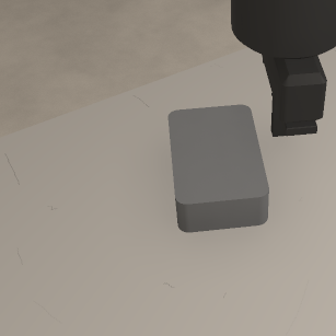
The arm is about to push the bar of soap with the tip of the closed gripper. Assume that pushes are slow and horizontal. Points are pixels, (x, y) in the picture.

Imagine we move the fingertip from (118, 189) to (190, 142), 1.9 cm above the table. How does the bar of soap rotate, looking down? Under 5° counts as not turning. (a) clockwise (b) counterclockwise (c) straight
a
